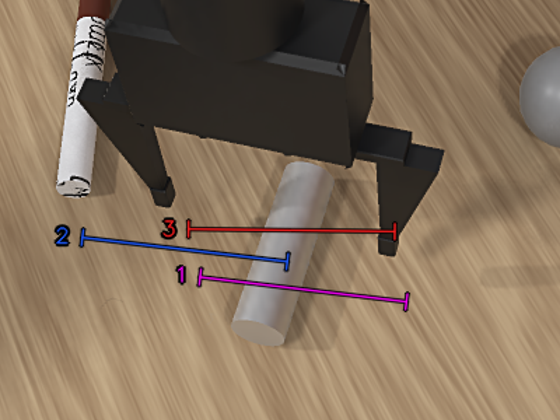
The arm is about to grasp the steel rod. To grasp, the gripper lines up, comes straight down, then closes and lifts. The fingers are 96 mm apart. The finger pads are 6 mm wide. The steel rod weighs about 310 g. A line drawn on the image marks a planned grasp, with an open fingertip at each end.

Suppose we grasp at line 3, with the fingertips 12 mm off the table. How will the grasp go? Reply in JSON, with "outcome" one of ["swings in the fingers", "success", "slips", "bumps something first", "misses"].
{"outcome": "success"}
